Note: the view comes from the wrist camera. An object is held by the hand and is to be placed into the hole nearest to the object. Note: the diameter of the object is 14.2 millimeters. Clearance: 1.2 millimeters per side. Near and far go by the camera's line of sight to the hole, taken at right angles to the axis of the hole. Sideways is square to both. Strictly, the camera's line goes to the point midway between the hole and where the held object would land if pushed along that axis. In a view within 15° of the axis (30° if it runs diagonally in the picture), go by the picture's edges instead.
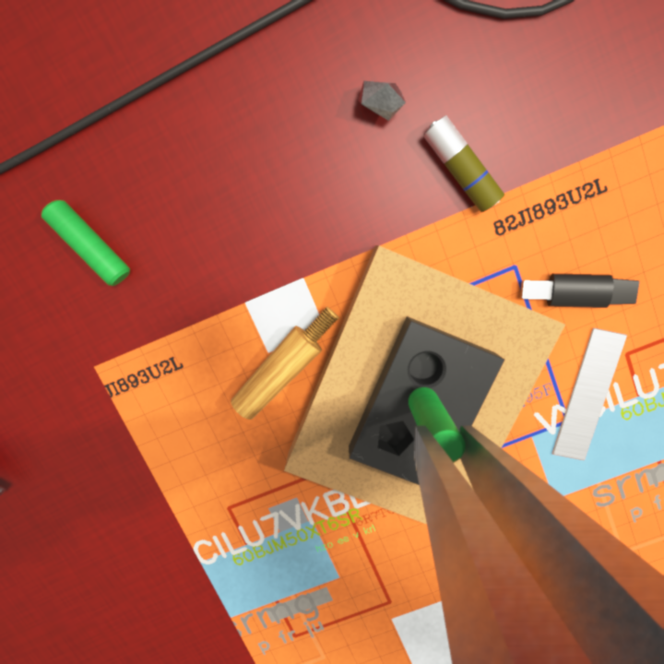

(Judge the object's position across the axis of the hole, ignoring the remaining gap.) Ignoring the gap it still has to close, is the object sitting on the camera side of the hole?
No
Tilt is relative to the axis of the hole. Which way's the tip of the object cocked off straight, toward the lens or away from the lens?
Toward
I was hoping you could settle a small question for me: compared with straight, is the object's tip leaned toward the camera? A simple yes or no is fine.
Yes
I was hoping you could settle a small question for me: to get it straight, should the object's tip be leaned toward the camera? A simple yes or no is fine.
No
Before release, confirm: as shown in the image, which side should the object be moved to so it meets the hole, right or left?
Right
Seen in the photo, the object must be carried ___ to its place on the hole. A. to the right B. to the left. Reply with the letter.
A
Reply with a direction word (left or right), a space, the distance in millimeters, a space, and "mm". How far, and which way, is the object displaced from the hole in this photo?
left 9.3 mm
